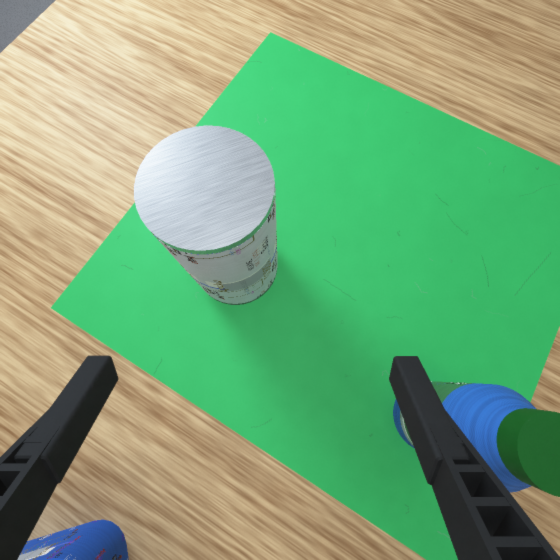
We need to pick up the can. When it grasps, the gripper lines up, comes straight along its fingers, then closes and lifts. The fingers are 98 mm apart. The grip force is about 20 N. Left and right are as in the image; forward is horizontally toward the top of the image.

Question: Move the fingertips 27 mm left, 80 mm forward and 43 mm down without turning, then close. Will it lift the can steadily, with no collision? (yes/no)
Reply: yes

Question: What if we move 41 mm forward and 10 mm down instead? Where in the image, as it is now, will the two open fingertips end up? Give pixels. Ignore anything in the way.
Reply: (140, 266) and (374, 266)

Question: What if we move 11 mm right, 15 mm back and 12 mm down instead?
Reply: (153, 410) and (412, 410)

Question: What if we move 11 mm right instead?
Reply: (145, 367) and (420, 367)
